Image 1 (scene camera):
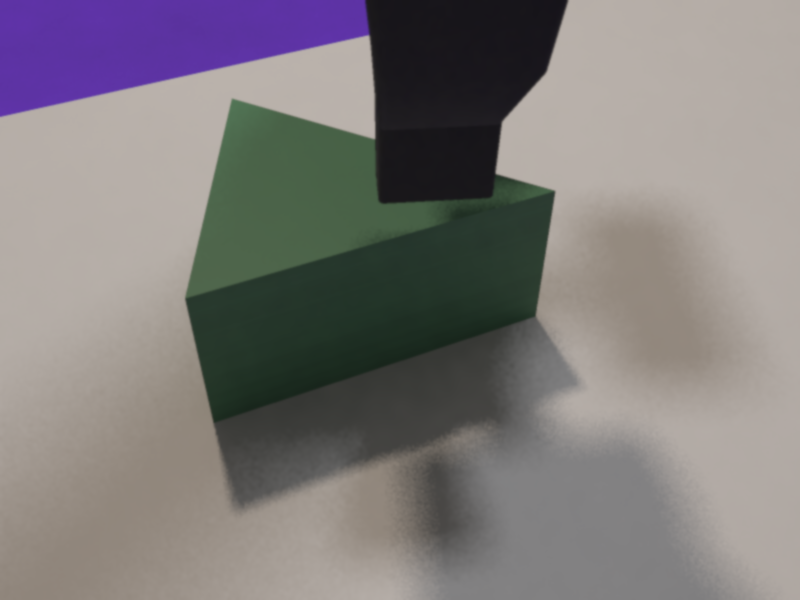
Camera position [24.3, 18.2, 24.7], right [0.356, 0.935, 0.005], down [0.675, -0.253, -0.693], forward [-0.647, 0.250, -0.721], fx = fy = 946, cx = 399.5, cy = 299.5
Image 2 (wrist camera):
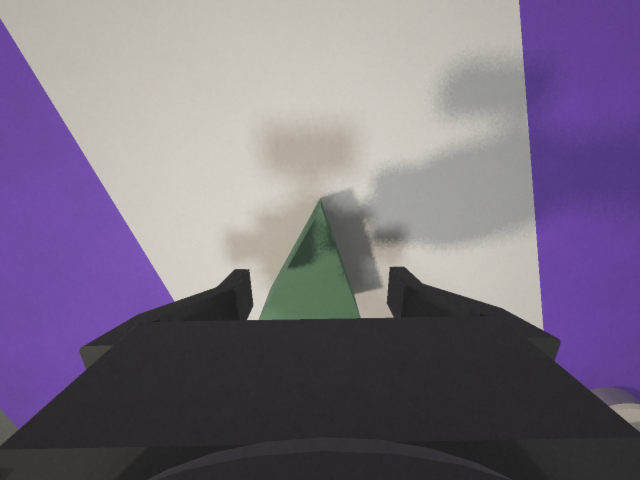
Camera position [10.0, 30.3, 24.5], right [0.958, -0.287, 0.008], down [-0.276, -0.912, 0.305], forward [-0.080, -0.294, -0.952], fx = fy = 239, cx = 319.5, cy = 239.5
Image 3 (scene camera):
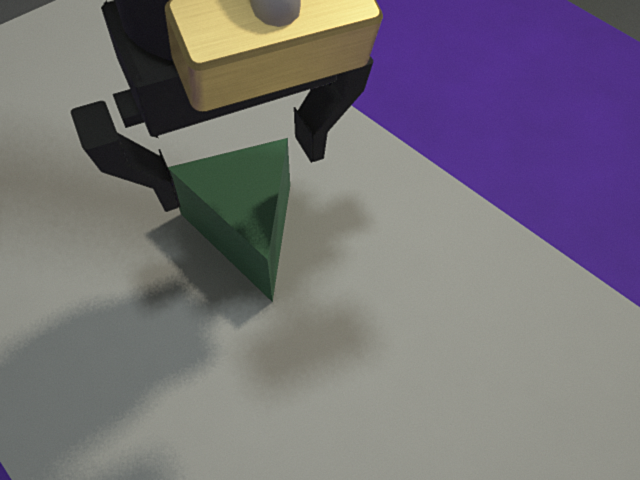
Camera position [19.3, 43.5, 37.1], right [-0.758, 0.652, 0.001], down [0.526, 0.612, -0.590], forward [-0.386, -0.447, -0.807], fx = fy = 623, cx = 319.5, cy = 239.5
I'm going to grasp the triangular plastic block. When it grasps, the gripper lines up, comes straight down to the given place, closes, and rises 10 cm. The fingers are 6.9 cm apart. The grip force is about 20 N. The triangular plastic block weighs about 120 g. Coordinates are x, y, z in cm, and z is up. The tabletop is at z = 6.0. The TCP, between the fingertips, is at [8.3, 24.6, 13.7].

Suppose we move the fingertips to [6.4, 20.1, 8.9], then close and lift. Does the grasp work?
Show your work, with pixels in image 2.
Open fingertips: [267, 314] and [358, 312]
Their height above the table: 2.9 cm
Way in: a finger hits the triangular plastic block at [261, 319].
Answer: No
